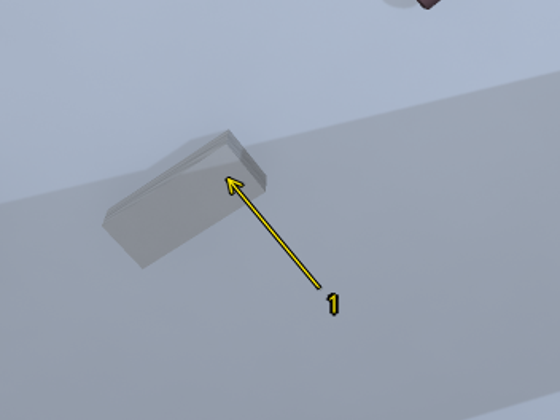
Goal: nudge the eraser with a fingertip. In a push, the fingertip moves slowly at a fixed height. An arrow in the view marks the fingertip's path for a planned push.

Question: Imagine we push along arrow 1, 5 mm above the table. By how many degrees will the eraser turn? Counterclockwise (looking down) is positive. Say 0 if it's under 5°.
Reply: 24
